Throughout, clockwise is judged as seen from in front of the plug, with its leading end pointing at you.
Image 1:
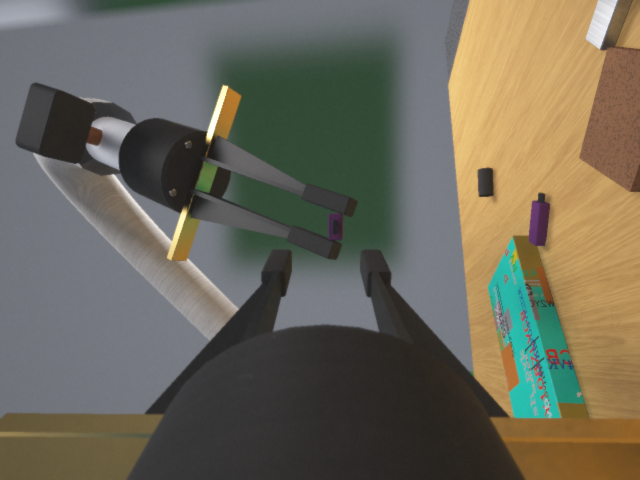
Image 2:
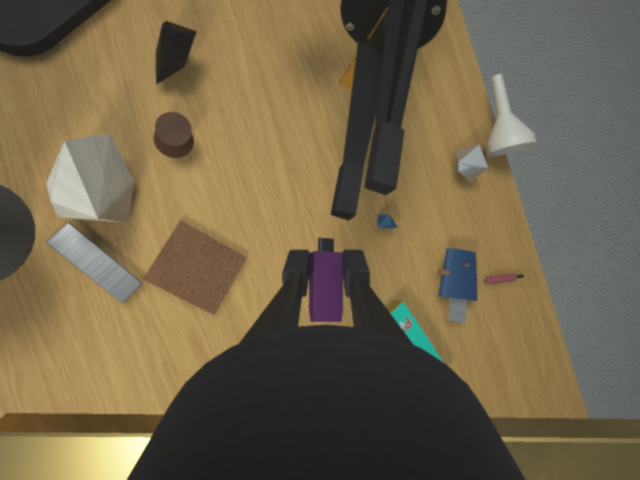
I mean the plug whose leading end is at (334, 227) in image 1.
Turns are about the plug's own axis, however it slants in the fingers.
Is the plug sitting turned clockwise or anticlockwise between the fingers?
anticlockwise
